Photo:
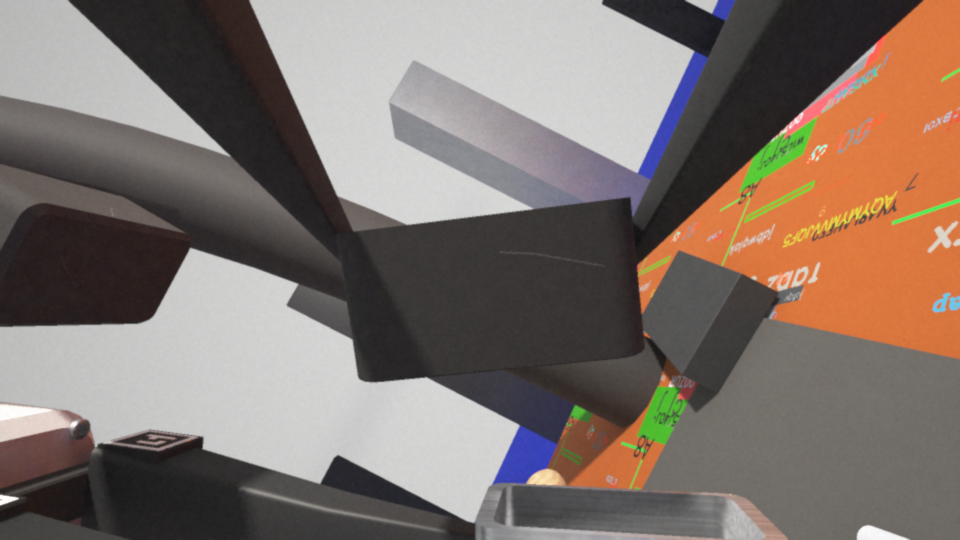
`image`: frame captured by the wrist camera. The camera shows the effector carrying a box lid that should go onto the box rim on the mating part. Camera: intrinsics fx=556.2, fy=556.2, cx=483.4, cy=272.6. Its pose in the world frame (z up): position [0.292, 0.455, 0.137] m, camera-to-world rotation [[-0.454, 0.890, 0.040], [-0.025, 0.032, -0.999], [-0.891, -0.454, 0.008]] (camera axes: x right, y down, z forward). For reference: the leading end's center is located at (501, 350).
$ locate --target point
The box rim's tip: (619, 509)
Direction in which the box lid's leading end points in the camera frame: [0.12, 0.99, 0.10]
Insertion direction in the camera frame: [-0.01, 1.00, -0.07]
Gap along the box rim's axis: 27.7 mm
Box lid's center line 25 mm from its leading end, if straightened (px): (501, 230)
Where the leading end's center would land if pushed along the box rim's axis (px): (500, 488)
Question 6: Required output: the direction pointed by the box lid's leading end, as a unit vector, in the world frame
[0.83, -0.07, -0.56]
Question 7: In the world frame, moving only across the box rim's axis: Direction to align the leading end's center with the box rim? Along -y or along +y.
+y
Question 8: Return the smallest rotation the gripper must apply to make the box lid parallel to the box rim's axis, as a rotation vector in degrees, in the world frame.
[5, -7, 9]
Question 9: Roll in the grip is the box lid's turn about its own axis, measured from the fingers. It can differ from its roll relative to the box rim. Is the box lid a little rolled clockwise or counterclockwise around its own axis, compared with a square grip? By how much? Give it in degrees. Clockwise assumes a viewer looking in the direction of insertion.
Clockwise, 4.1°
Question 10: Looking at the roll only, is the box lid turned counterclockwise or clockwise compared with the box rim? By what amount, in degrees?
Counterclockwise, 2.4°
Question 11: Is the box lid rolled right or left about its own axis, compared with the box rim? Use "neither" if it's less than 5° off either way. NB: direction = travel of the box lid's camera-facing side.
neither
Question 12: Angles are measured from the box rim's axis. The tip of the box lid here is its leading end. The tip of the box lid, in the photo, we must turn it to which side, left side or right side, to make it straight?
left
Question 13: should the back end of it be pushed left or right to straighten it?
right
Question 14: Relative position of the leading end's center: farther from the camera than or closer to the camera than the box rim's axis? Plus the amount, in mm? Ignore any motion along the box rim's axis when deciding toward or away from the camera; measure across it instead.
Farther, 8.4 mm
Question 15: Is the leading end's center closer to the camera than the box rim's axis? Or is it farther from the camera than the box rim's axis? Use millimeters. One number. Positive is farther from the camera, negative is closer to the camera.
+8.4
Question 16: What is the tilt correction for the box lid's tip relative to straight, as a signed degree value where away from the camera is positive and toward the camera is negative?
-10.8°
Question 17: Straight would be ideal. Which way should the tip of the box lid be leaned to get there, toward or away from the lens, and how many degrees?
Toward the lens, 10.8°
